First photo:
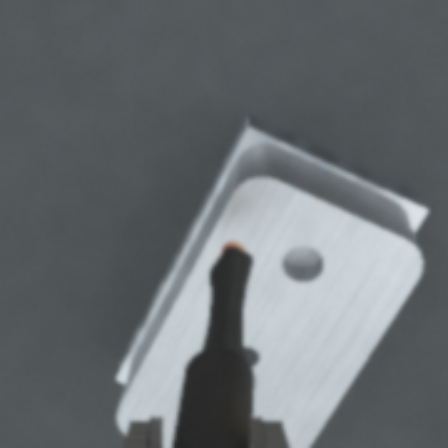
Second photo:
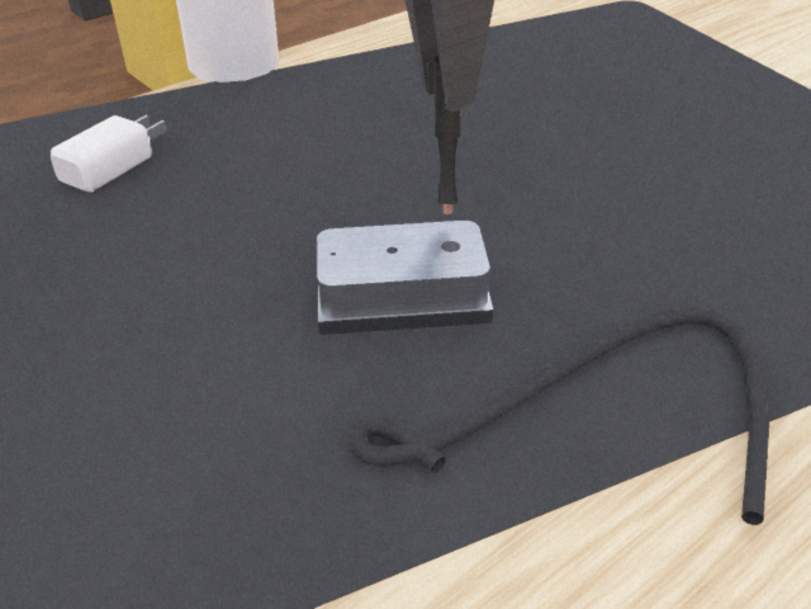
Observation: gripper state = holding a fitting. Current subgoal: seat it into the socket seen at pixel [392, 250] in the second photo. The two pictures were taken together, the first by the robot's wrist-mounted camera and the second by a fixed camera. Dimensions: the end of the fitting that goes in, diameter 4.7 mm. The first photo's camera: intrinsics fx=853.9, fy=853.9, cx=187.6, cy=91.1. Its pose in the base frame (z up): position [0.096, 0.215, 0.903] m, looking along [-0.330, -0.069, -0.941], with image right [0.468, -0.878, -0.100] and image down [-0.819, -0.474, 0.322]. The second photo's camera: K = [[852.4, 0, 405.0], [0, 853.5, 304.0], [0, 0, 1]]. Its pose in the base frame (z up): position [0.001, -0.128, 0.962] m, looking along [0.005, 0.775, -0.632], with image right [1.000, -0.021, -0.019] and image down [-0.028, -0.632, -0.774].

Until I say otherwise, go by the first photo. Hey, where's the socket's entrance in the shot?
(248, 357)
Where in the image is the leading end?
(233, 251)
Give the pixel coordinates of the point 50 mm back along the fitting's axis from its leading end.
(212, 439)
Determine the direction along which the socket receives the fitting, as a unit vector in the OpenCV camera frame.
[0.10, -0.32, 0.94]
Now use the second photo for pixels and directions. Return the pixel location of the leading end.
(447, 211)
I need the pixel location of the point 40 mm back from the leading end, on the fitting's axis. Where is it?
(447, 127)
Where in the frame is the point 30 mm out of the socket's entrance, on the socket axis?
(389, 189)
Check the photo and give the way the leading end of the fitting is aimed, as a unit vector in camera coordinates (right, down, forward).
[0.03, 0.77, 0.63]
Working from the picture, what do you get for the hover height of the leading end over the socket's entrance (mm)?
8 mm
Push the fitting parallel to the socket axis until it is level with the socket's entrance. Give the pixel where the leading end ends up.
(447, 226)
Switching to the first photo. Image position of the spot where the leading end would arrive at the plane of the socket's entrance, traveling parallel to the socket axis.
(235, 231)
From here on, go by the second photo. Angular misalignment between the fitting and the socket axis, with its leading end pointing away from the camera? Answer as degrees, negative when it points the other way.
0
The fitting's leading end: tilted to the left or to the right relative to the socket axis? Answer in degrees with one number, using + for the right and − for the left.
1
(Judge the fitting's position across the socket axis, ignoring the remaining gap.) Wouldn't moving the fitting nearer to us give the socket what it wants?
Yes
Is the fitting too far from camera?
Yes
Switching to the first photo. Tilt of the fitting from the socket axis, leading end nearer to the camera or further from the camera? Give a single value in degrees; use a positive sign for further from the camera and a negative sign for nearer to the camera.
-1
